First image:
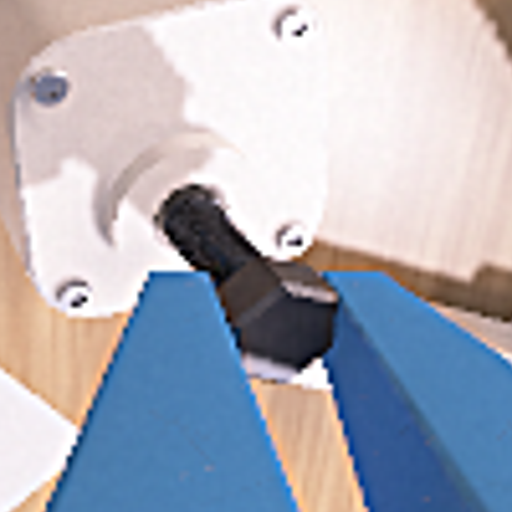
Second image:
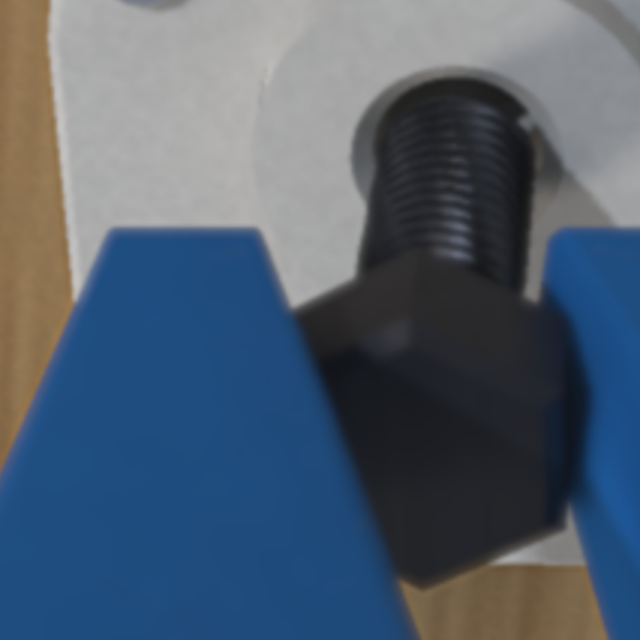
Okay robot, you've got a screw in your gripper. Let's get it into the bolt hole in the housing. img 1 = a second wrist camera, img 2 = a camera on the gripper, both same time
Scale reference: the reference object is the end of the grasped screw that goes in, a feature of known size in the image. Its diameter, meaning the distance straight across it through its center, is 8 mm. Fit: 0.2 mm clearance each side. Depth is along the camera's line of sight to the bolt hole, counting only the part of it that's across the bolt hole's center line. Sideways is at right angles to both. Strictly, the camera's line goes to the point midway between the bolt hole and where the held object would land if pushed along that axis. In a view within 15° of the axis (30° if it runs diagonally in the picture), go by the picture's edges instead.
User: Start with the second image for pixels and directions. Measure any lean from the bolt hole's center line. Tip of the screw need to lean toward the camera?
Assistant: No
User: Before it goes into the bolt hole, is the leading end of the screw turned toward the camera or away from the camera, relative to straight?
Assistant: toward
